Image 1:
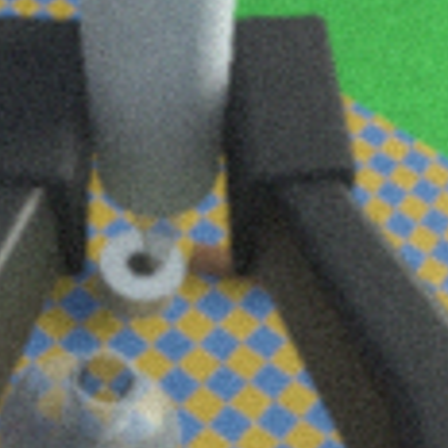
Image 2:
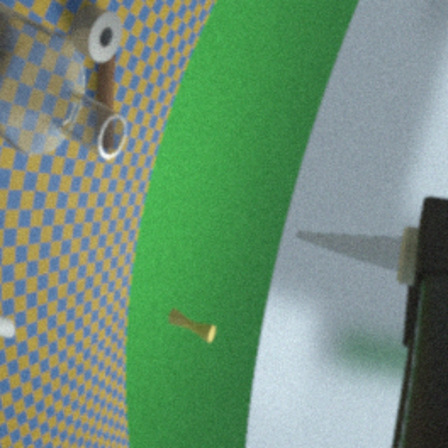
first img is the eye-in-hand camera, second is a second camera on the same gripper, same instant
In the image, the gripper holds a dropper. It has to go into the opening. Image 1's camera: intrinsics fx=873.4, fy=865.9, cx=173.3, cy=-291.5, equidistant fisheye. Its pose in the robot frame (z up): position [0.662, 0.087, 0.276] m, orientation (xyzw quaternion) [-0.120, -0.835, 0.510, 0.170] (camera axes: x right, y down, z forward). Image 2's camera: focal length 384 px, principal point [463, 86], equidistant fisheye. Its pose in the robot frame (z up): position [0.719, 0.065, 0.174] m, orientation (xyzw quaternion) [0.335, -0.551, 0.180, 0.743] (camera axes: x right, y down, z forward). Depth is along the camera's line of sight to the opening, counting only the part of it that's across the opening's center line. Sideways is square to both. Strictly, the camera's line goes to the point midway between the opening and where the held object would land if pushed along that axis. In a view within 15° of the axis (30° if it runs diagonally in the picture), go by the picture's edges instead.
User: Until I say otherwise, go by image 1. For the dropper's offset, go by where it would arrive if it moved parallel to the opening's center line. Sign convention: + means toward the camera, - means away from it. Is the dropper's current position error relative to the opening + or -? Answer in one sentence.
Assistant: The error is +.

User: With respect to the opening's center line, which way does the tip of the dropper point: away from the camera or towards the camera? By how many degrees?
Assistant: 3° away

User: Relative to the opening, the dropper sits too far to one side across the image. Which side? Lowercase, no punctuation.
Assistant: right

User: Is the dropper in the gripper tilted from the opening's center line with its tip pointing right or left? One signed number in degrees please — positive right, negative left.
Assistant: 8

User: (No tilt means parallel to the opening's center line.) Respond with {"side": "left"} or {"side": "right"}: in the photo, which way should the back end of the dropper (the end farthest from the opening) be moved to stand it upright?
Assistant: {"side": "right"}
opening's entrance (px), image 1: [106, 378]
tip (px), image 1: [158, 266]
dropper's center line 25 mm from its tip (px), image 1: [157, 175]
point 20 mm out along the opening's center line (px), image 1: [117, 344]
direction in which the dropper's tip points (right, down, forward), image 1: [-0.01, 0.90, 0.43]
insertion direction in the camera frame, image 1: [-0.16, 0.89, 0.42]
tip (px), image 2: [297, 234]
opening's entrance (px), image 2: [113, 136]
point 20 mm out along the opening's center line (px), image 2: [162, 161]
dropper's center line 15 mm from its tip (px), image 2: [355, 246]
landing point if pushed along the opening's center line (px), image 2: [103, 148]
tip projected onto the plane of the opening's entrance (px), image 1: [110, 400]

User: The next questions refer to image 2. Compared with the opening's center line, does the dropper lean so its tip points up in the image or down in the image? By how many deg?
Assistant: 5° down

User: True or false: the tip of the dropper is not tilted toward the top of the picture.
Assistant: True
